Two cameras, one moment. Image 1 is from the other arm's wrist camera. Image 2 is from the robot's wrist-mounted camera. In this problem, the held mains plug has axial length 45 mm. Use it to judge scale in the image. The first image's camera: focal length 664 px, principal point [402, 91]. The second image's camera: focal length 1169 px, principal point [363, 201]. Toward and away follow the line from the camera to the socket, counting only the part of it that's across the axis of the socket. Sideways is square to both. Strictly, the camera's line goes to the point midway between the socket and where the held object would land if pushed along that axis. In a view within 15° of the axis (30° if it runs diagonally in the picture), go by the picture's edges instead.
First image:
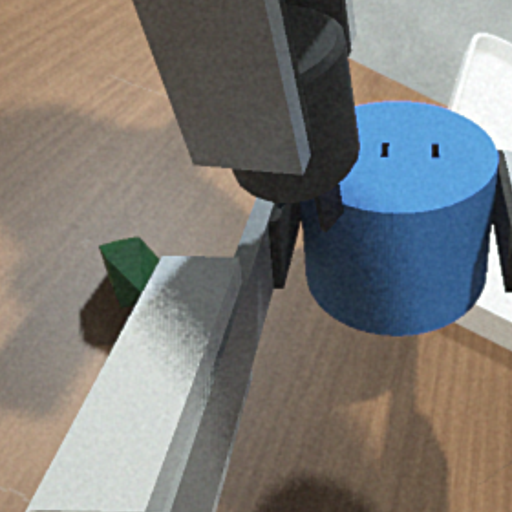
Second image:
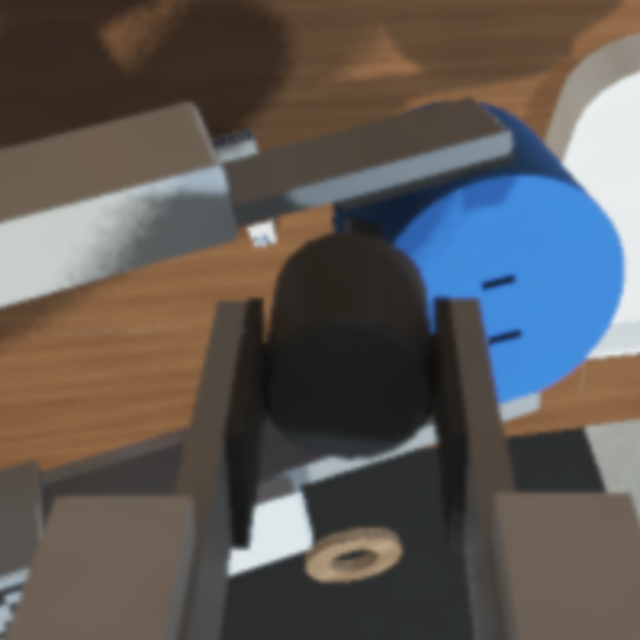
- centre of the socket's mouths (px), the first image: [410, 150]
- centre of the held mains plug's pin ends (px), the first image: [309, 210]
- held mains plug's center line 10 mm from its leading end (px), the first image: [302, 179]
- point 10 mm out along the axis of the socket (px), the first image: [410, 116]
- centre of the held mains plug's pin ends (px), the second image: [351, 251]
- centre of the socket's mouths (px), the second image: [502, 310]
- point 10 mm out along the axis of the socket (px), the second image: [519, 338]
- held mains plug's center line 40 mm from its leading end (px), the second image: [349, 375]
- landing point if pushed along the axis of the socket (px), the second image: [349, 248]
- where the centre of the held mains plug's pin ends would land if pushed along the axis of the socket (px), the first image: [309, 215]
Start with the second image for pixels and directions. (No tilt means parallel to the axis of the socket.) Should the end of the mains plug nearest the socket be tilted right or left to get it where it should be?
left
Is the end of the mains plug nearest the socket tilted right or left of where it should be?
right
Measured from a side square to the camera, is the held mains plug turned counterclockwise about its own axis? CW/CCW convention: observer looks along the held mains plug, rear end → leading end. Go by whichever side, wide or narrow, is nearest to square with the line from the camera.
no
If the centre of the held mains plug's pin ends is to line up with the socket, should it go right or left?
right
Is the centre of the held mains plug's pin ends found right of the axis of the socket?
no
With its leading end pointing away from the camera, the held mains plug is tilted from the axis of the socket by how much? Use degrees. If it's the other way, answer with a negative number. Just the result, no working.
6.9
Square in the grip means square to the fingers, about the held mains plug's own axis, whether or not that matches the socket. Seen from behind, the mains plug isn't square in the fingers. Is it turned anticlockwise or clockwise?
clockwise
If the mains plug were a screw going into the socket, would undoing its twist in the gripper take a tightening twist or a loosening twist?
It would take a loosening twist of 22.6 degrees.
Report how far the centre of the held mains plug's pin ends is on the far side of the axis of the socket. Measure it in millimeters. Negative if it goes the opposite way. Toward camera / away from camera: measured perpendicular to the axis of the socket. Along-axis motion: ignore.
-28.2
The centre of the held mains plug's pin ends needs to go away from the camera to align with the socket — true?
yes
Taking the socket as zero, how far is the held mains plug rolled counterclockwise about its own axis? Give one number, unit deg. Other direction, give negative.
-31.6
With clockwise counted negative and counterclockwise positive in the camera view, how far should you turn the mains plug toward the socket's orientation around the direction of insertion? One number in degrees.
+31.6°
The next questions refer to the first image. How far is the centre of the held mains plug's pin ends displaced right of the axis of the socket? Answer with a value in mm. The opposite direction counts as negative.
-23.7
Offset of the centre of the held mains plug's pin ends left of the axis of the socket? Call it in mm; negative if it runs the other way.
23.7
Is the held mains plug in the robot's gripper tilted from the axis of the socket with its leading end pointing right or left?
right
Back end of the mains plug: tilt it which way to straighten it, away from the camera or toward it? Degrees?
Away from the camera, 11.6°
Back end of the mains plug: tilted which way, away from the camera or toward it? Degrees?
Toward the camera, 11.6°
